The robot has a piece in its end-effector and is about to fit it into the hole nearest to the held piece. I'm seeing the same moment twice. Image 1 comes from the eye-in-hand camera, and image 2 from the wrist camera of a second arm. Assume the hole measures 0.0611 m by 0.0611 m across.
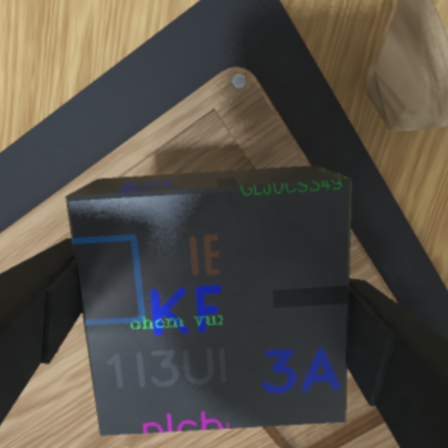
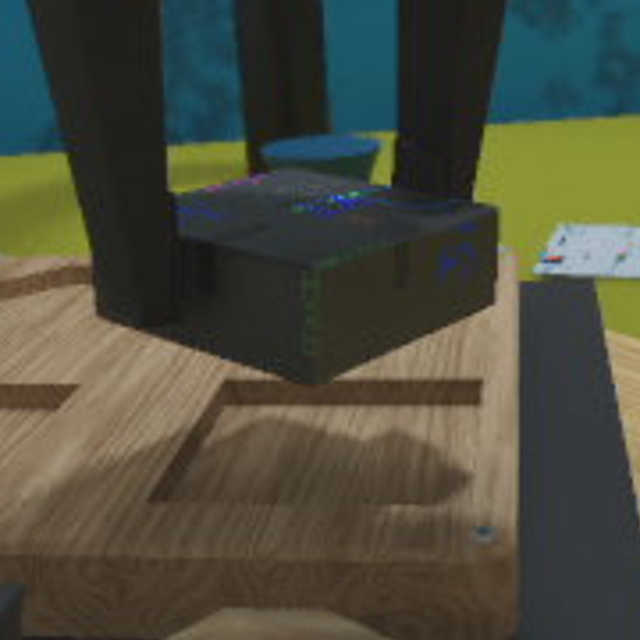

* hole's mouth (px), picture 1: [192, 230]
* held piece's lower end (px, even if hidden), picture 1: [213, 272]
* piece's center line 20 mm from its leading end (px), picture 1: [216, 316]
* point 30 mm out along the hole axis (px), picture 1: [192, 273]
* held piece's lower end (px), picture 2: [300, 313]
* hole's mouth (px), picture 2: [331, 434]
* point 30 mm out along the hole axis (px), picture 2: [322, 297]
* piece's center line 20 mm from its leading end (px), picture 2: [298, 214]
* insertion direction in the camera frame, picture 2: [0.04, 0.93, 0.35]
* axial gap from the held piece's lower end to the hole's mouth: 28.1 mm
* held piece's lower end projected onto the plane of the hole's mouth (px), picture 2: [309, 443]
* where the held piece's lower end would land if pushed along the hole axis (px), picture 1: [208, 232]
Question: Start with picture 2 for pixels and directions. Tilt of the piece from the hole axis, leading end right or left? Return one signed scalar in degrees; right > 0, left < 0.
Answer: -3
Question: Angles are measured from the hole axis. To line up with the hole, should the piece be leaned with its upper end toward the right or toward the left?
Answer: Its upper end should be leaned toward the left.
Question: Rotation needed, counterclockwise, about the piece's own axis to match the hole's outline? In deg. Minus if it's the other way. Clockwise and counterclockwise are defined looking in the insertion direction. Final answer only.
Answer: 32
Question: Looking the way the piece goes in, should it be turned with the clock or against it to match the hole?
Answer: Against it
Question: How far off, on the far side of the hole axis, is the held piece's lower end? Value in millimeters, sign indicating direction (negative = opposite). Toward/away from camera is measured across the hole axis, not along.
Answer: -3.5
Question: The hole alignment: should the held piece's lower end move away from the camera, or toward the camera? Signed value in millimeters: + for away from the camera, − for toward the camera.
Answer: 3.5
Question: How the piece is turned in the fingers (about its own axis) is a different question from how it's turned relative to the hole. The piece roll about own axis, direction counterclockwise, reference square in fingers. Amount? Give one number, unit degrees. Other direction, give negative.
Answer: 12
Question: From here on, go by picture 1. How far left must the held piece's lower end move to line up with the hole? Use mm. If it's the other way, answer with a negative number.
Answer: 5.7
